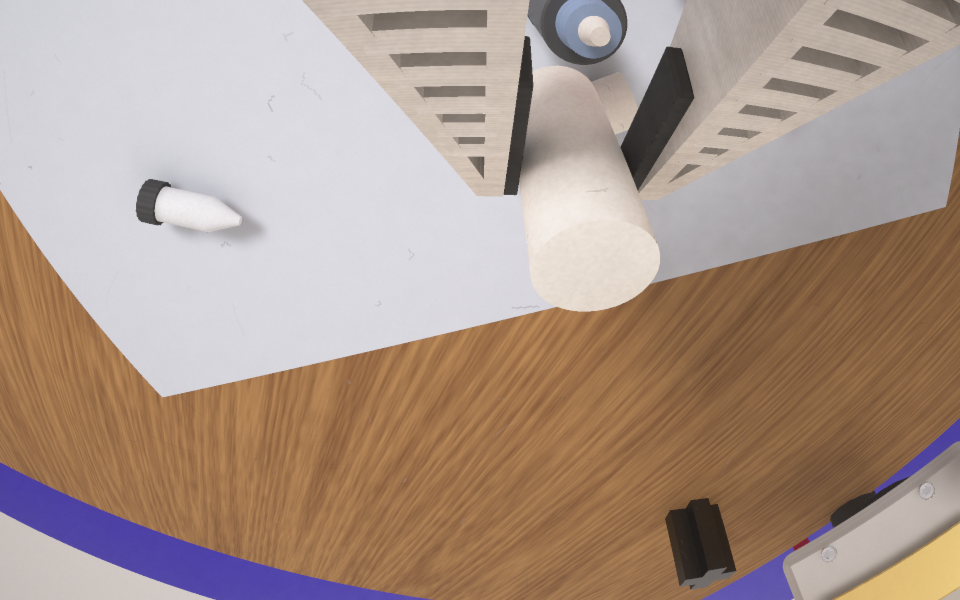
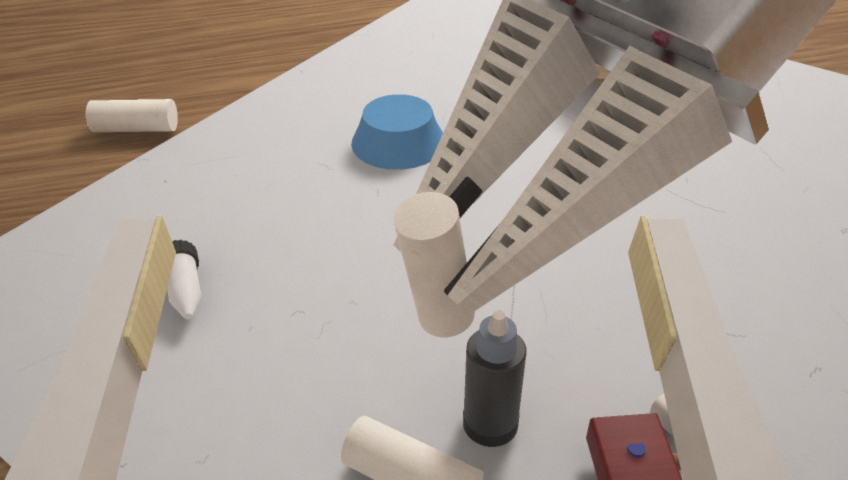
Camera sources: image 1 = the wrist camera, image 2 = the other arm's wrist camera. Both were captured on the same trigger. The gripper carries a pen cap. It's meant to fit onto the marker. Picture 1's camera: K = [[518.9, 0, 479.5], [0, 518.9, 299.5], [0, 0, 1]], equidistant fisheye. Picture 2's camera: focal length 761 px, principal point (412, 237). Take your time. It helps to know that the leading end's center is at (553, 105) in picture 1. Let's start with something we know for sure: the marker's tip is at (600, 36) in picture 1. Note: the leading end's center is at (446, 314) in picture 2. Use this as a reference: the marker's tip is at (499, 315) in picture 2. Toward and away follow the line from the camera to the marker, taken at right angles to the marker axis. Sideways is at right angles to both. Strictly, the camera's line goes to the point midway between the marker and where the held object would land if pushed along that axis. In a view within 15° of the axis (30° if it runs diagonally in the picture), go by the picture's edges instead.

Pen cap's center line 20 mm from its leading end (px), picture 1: (569, 160)
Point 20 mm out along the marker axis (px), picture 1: (627, 59)
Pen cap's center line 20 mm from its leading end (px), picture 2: (438, 274)
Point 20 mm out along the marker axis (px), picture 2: (502, 269)
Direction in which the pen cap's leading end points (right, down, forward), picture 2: [0.16, 0.67, 0.73]
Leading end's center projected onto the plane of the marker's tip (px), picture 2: (446, 318)
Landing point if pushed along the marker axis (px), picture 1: (552, 102)
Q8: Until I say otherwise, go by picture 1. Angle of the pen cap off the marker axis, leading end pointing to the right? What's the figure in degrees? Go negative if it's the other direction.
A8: +6
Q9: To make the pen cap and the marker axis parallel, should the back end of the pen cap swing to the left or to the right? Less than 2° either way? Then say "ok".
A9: Right
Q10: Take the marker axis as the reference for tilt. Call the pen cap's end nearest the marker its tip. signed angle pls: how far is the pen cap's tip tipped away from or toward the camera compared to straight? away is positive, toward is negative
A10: -9°
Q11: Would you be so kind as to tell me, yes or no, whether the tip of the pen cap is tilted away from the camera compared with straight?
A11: No
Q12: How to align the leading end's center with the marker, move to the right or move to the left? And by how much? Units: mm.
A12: Right, 16 mm
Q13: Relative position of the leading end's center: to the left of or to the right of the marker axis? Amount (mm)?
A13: Left, 16 mm
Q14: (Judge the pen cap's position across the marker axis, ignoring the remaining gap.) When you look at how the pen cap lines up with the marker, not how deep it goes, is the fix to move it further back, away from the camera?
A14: No
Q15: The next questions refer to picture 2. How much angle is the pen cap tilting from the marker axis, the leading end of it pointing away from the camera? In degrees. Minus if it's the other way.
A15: +7
